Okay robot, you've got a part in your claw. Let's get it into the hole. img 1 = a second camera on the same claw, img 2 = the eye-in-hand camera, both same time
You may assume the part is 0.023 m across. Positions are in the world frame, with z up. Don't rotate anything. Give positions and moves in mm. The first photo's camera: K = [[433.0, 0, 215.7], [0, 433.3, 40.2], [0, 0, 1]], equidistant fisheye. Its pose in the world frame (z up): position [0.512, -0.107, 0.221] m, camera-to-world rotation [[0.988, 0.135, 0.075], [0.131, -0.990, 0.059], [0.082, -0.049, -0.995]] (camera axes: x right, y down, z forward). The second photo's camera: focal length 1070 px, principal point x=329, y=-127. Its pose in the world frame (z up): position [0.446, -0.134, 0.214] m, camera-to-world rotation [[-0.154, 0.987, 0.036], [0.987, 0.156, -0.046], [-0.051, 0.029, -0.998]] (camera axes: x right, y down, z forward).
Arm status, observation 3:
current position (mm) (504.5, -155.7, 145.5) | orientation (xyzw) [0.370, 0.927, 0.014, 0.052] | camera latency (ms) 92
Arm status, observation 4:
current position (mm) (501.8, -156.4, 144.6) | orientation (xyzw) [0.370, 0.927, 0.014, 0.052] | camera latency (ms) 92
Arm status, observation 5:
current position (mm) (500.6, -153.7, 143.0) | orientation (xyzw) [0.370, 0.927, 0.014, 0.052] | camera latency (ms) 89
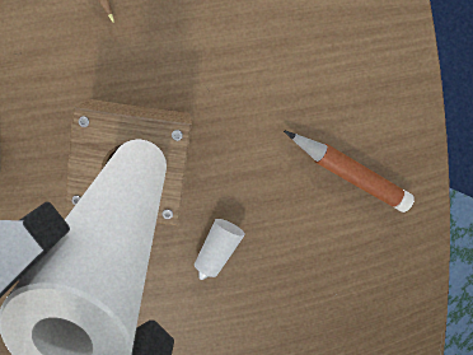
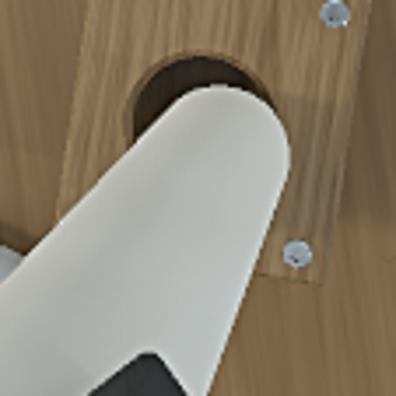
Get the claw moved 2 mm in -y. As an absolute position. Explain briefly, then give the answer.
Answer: Now at (500.6, -153.7, 143.0)
Move by (0.0, -2.0, 0.0)
x: 500.6 + 0.0 = 500.6
y: -153.7 - 2.0 = -155.7
z: 143.0 + 0.0 = 143.0
Final answer: (500.6, -155.7, 143.0)

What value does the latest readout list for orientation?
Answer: [0.370, 0.927, 0.014, 0.052]

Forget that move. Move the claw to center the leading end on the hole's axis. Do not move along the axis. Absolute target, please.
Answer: (497.1, -157.8, 143.0)
